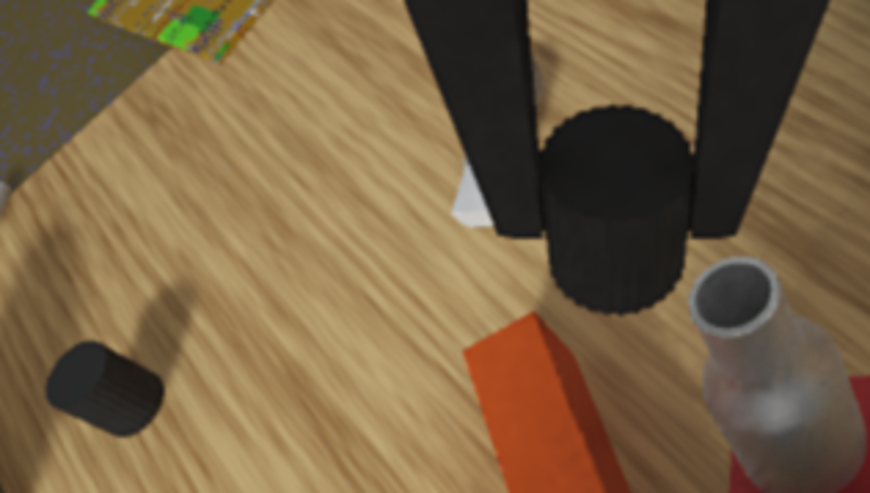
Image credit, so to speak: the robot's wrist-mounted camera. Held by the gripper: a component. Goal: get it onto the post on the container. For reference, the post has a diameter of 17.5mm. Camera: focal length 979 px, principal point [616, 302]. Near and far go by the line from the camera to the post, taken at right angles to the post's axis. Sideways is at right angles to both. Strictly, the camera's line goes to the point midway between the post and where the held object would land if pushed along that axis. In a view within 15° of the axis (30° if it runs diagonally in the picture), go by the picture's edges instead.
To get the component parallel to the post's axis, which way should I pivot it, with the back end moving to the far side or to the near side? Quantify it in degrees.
9° to the far side

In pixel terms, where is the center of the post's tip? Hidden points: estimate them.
[732, 295]

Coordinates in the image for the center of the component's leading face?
[616, 258]

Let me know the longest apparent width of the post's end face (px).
96

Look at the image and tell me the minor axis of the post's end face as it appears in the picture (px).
76

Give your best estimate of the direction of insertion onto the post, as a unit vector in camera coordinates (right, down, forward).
[0.35, 0.54, 0.77]

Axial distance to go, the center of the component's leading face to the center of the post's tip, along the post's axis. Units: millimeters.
21.7 mm

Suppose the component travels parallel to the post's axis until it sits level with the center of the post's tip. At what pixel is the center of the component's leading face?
[657, 325]

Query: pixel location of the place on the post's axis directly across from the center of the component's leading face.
[699, 223]

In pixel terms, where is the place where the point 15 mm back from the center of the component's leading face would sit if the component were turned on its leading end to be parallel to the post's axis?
[583, 203]
